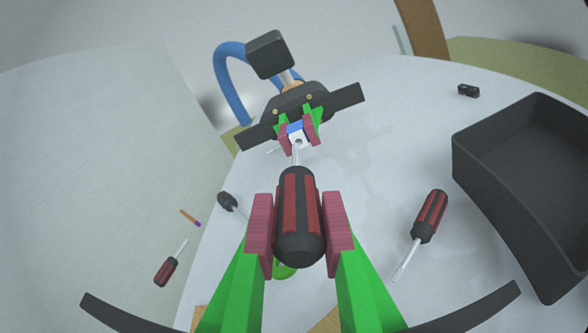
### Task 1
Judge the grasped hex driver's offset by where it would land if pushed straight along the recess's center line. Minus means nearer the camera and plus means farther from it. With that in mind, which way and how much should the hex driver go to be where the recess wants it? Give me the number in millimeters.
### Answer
+1 mm
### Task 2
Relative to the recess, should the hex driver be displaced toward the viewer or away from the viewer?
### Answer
Away from the viewer
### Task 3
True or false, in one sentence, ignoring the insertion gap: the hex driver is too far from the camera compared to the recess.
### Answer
False, it is not too far from the camera.
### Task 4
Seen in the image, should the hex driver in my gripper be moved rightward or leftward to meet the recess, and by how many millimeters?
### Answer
Rightward, 2 mm
